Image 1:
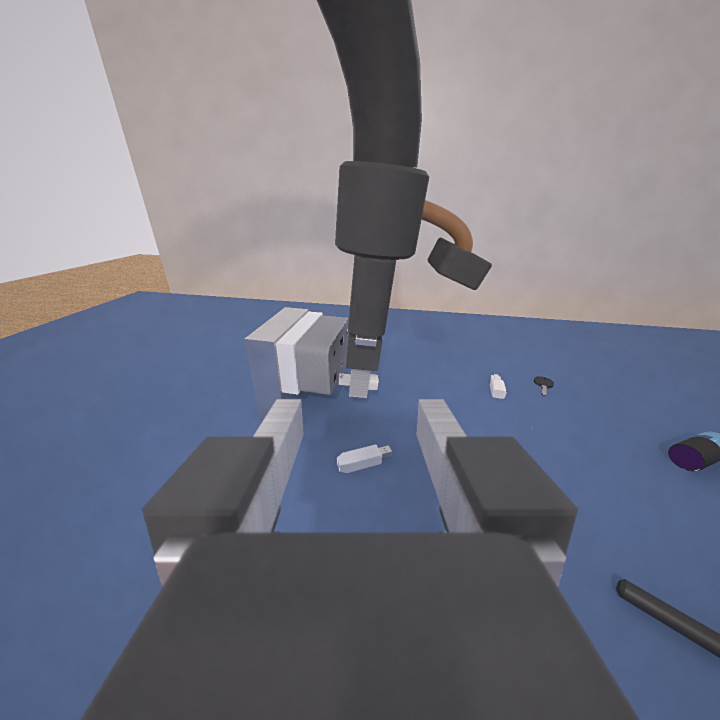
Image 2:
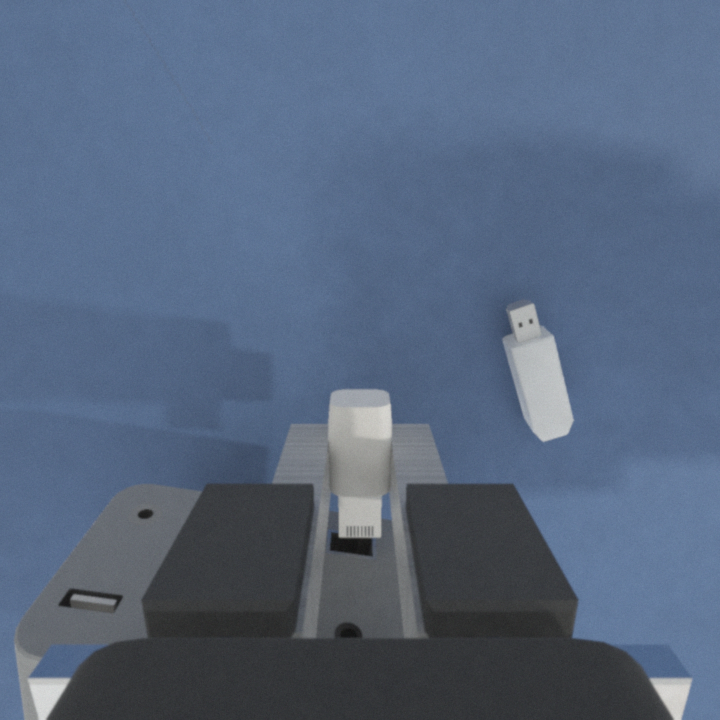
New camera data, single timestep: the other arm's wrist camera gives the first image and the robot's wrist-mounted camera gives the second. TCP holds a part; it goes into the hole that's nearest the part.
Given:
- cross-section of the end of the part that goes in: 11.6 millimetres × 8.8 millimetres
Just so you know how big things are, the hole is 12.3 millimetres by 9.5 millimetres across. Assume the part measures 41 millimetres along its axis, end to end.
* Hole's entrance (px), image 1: (334, 377)
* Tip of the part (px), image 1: (339, 378)
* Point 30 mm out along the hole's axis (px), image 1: (362, 380)
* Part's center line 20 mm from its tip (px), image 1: (358, 380)
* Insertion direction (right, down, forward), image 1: [-0.98, -0.11, 0.16]
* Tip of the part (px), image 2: (359, 530)
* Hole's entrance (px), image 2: (351, 544)
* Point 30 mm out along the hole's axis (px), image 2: (370, 457)
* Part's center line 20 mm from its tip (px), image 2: (359, 468)
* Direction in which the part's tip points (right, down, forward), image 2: [0.00, 0.95, 0.30]
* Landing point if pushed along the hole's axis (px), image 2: (356, 543)
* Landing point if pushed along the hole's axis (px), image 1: (334, 378)

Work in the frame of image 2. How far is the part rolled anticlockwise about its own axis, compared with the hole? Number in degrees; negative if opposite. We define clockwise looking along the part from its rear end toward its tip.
0

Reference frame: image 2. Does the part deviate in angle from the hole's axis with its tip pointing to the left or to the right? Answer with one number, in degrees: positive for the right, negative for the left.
11

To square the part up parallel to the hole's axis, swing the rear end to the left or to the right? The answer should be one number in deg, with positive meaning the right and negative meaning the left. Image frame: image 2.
11

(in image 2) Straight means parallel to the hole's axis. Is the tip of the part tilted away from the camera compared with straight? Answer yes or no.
no

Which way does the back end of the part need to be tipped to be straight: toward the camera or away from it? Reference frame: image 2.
The back end needs to be tipped toward the camera.

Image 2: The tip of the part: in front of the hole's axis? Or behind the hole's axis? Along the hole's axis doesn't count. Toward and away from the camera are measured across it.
Behind

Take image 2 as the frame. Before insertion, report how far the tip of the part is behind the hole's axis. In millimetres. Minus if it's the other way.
0.8

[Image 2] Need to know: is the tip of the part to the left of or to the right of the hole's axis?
Right

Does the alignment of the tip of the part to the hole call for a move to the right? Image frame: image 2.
No

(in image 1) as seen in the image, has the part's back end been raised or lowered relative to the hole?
it's been raised.

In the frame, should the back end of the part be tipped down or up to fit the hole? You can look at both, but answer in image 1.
down
